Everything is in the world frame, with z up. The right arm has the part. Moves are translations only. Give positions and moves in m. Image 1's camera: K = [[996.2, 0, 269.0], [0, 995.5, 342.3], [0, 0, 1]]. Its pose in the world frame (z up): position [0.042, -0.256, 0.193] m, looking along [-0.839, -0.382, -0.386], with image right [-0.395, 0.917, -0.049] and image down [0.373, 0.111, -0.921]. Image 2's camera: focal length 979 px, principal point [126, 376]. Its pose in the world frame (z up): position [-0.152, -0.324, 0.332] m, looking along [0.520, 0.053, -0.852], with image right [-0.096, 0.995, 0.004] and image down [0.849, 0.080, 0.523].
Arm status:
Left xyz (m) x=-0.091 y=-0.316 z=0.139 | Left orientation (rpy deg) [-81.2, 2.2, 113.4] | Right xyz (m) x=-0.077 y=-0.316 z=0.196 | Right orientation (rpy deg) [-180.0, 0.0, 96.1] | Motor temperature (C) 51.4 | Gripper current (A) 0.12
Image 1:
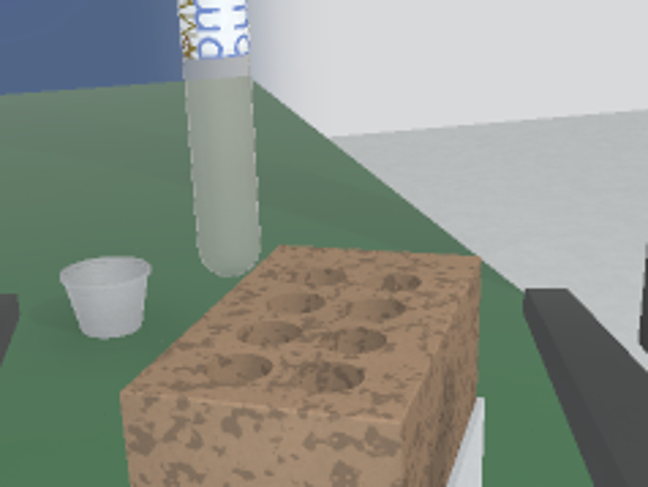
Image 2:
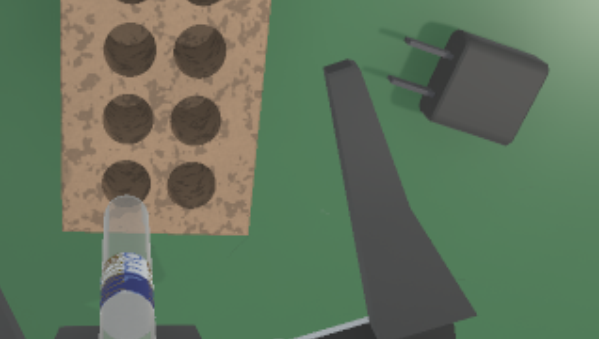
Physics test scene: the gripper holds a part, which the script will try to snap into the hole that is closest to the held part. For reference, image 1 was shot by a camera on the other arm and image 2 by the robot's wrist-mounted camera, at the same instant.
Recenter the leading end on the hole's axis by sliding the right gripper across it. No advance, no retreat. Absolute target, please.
x=-0.077 y=-0.316 z=0.196
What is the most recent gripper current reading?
0.12 A
